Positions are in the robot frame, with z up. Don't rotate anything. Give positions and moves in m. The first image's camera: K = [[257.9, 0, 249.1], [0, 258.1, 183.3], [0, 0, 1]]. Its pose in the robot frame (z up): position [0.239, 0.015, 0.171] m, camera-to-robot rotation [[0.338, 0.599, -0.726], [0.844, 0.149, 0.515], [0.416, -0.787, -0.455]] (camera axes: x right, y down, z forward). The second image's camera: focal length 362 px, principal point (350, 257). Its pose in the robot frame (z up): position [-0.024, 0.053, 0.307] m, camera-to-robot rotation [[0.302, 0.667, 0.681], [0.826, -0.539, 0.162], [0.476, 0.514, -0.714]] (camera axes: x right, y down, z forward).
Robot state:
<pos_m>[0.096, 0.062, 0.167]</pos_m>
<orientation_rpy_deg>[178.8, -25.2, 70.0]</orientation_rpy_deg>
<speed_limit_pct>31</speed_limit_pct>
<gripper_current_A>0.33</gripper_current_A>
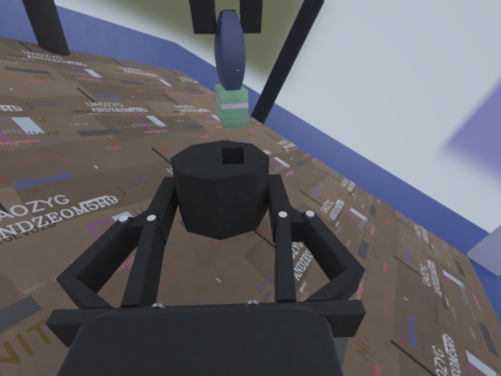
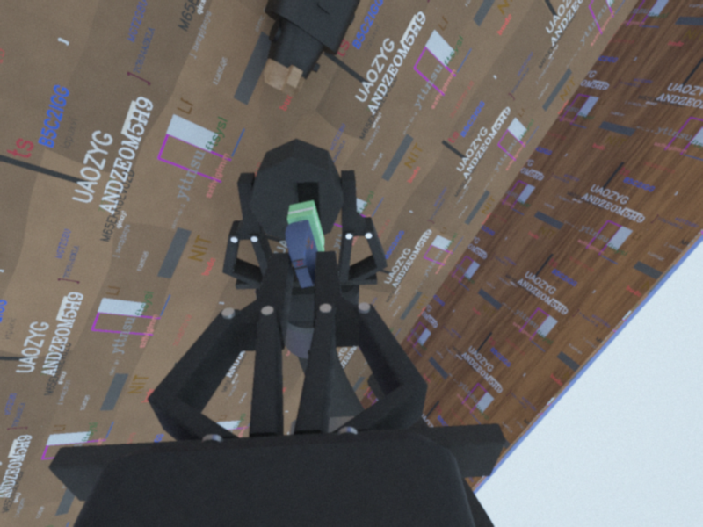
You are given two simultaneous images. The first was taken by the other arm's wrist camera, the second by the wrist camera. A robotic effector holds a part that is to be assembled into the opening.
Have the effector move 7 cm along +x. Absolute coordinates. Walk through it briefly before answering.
Now at [0.096, 0.062, 0.167]
Move by [0.070, 0.000, 0.000]
x: 0.096 + 0.070 = 0.166
y: 0.062 + 0.000 = 0.062
z: 0.167 + 0.000 = 0.167
So: [0.166, 0.062, 0.167]

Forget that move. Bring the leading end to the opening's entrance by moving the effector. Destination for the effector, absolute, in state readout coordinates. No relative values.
[0.097, 0.071, 0.147]
